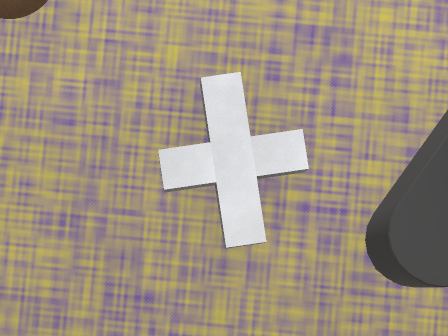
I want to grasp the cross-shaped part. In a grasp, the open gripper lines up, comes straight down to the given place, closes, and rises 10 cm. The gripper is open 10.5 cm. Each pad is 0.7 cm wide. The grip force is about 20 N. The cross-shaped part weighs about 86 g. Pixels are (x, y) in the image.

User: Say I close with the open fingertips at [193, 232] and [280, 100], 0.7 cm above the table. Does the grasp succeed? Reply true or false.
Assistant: true
